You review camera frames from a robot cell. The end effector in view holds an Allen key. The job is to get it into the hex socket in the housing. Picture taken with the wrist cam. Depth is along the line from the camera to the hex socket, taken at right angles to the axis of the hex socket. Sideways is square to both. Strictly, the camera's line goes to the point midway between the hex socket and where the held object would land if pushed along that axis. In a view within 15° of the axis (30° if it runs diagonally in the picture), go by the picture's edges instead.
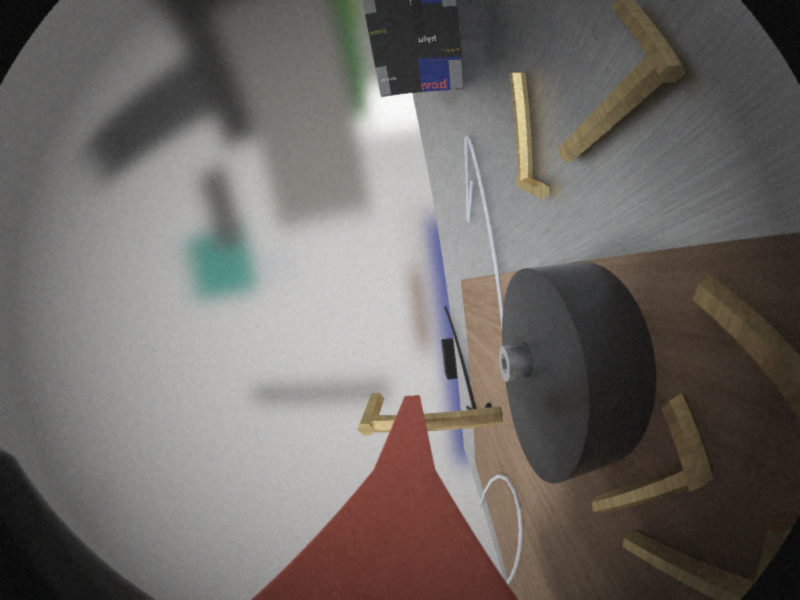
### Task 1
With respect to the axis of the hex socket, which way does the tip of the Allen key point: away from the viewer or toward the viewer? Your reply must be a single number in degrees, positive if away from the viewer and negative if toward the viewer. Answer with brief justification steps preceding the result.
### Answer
If it were straight, the Allen key would be seen about 77° from end-on
It's seen about 81° from end-on
Its rear end leans 81 - 77 = 4° away from the viewer, so its tip points toward the viewer
So: -4

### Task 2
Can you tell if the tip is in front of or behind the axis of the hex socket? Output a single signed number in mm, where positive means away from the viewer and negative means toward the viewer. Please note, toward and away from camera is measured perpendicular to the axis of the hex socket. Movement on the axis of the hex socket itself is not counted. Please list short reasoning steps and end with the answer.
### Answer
Tip at [501, 415], hex socket at [504, 363]
Gap along the axis ≈ 1.3 mm
Pushed straight in, it lands at [505, 414]
Its miss has a component of 6.2 px away from the viewer
Scale that way ≈ 0.79 px/mm
Offset = 6.2 / 0.79 = 7.8 mm
So: 7.8

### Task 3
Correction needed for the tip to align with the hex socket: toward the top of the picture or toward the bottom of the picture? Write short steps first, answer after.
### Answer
Tip at [501, 415], hex socket at [504, 363]
Gap along the axis ≈ 1.3 mm
Pushed straight in, it lands at [505, 414]
Its miss has a component of 50.3 px toward the bottom of the picture
Scale that way ≈ 3.16 px/mm
Offset = 50.3 / 3.16 = 15.9 mm
So: up

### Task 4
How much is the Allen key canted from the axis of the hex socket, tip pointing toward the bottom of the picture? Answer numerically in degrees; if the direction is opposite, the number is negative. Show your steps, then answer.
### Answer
Tip at [501, 415]
30 mm back along its center line: [409, 423]
If it were straight, that would be at [408, 428]
The difference has a component of 4.3 px toward the top of the picture
At about 3.0 px/mm, that's 4.3 / 3.0 = 1.4 mm
Its rear end leans asin(1.4 / 30) = 3° that way, so its tip points toward the bottom of the picture
So: 3

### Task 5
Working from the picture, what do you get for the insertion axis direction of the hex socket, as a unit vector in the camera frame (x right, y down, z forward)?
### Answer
[0.99, -0.13, -0.07]

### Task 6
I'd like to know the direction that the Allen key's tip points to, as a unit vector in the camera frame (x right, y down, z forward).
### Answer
[0.98, -0.11, -0.16]

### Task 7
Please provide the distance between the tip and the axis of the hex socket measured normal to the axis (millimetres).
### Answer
17.7
